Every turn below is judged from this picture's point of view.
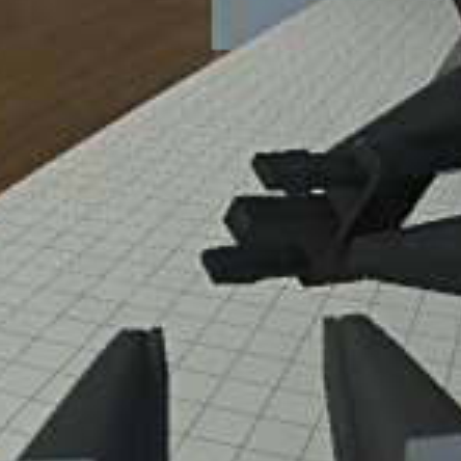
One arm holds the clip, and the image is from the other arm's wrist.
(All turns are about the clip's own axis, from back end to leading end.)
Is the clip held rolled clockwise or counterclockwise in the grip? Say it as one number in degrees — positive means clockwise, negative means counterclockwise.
-19
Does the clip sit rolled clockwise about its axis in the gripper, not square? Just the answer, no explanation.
No
